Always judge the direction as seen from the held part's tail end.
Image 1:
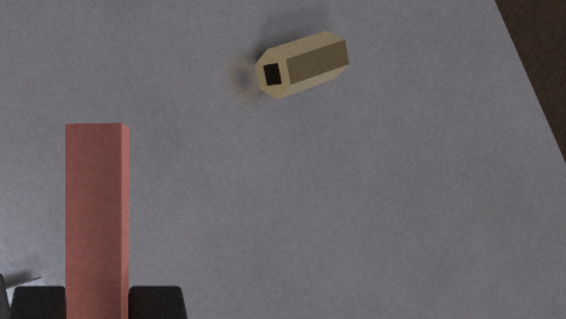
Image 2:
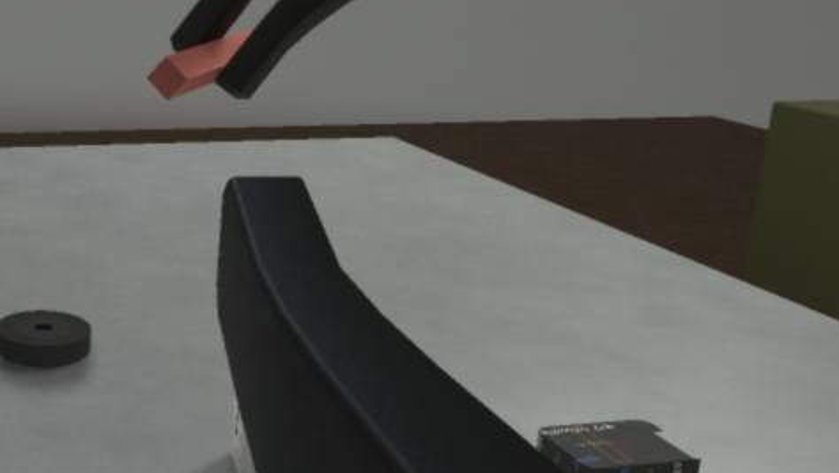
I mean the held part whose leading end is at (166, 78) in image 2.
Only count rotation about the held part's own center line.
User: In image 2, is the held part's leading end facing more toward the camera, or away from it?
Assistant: toward
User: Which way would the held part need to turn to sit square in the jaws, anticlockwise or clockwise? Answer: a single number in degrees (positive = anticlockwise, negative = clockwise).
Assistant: -10
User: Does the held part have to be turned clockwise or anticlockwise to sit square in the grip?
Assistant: clockwise
